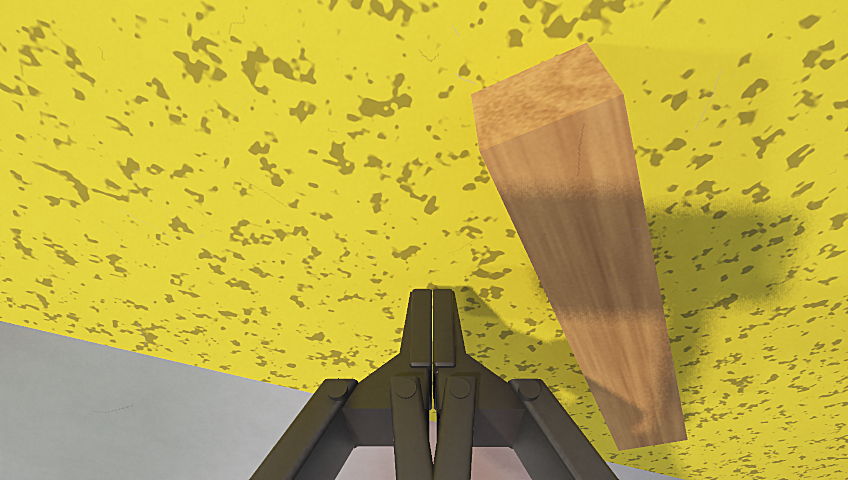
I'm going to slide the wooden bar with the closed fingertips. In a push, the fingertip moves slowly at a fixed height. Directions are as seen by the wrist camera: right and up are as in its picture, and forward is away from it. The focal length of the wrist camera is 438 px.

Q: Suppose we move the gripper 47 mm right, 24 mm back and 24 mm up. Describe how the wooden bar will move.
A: It slides, and turns clockwise by about 25° (seen from above).

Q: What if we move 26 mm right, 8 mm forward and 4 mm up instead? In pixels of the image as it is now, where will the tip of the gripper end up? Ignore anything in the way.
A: (516, 297)
